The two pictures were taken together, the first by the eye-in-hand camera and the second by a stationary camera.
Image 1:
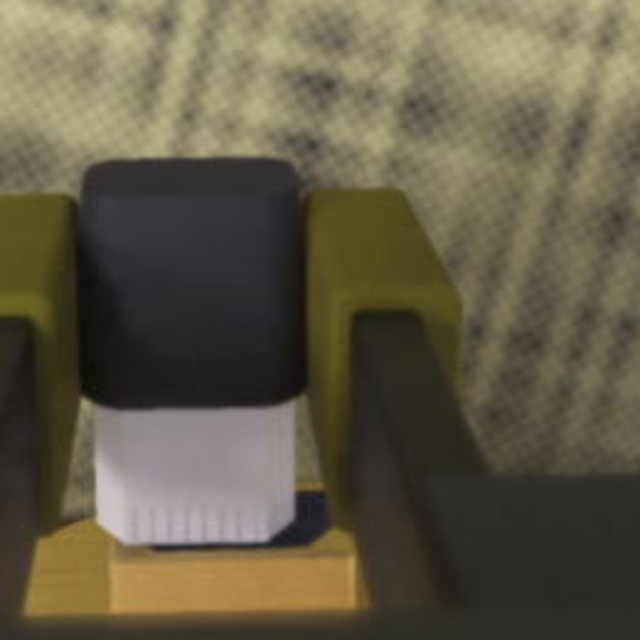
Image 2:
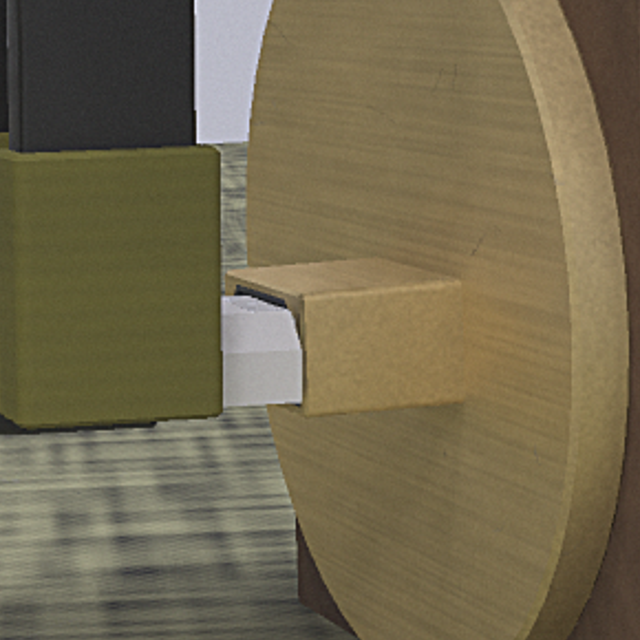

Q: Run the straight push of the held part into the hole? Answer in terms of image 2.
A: Not yet. Swing the held part's rear end 2 degrees down in the image, pivoting on its tip. Shift the held part 3.4 mm away from the camera. Then guide it straight in.
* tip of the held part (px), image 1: (195,518)
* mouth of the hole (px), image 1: (230,520)
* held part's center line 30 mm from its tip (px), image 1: (190,230)
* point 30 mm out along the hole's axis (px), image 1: (223,229)
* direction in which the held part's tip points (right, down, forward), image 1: [0.01, 0.98, 0.20]
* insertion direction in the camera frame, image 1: [0.03, 0.99, 0.16]
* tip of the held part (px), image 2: (270,345)
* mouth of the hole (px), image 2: (262,342)
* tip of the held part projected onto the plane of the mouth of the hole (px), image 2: (274,345)
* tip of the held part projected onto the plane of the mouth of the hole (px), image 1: (195,522)
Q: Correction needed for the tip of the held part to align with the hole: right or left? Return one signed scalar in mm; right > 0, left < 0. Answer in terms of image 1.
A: 3.4
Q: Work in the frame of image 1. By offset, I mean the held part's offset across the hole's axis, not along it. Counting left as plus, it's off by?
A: 3.4 mm
